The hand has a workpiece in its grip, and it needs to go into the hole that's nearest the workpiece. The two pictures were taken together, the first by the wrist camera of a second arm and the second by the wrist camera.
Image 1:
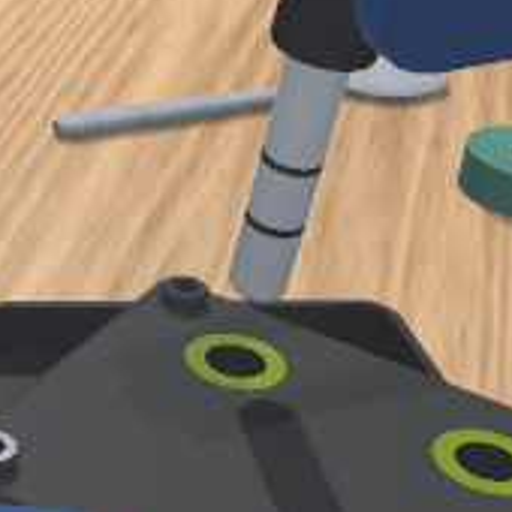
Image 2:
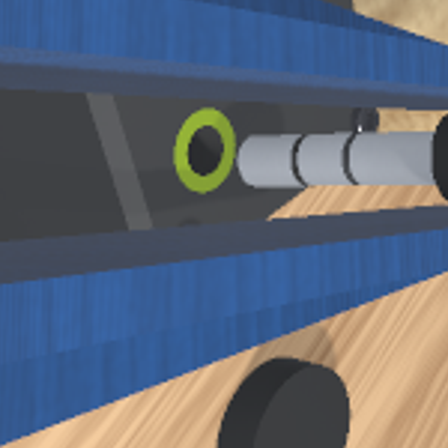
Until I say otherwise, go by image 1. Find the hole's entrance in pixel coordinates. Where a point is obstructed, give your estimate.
(235, 361)
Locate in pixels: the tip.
(255, 289)
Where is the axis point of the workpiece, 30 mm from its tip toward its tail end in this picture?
(324, 43)
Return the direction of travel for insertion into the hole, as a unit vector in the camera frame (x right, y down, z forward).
[-0.09, 0.90, 0.43]
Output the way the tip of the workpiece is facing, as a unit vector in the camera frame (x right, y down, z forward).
[-0.14, 0.83, 0.54]
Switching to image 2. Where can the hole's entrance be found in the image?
(205, 150)
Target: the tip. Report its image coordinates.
(249, 161)
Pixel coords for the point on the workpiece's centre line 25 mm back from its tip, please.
(417, 158)
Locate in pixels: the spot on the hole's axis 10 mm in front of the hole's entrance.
(265, 160)
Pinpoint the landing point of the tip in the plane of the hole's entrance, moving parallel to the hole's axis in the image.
(198, 152)
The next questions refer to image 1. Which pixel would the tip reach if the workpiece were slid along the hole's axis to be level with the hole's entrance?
(243, 357)
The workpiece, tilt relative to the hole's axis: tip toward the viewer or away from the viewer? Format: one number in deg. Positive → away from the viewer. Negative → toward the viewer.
6.6
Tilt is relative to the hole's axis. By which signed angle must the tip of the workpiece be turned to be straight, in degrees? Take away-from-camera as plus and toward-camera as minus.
-6.6°
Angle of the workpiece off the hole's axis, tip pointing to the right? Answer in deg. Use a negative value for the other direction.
-4.5
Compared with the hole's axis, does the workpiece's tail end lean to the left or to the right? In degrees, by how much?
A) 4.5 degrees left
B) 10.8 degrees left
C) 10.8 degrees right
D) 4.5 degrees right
D
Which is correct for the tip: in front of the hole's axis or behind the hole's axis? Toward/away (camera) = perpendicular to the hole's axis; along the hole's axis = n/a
Behind
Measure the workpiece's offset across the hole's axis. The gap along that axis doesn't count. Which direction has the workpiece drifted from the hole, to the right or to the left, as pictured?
It has drifted to the right.
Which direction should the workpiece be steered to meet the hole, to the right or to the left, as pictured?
It should be steered to the left.
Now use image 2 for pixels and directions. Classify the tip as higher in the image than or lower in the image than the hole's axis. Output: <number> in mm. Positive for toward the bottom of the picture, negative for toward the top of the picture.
0.4
